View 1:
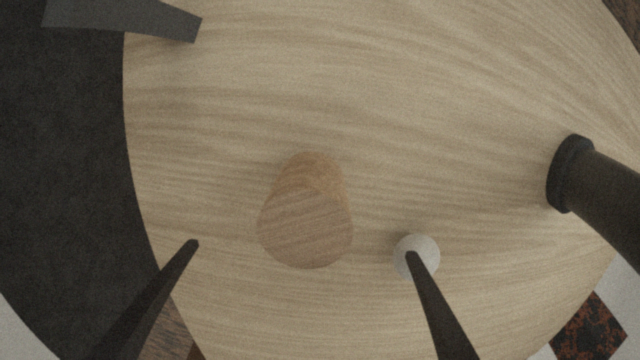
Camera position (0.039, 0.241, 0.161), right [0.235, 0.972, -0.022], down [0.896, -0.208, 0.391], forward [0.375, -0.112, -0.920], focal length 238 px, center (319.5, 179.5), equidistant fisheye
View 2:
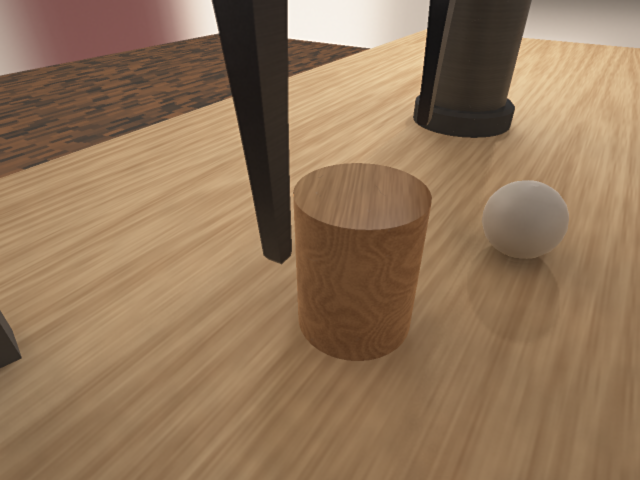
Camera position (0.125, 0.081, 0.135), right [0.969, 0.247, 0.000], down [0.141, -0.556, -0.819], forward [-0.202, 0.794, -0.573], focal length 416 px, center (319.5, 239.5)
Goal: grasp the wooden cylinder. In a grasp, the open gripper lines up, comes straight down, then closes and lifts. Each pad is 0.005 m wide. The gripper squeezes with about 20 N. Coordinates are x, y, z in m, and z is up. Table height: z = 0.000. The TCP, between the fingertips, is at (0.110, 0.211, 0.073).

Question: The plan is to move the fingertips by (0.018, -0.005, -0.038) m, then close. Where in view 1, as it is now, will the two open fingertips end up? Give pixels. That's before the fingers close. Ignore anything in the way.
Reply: (227, 230) and (384, 238)

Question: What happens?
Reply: A finger catches its edge, and pushes it aside.

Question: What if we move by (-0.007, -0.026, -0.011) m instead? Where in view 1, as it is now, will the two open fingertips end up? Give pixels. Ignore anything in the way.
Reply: (168, 226) and (350, 241)

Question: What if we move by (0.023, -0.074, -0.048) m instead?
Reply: (169, 238) and (289, 252)

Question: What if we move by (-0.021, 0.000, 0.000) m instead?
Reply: (180, 208) and (403, 220)

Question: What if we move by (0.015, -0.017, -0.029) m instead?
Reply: (207, 236) and (368, 246)
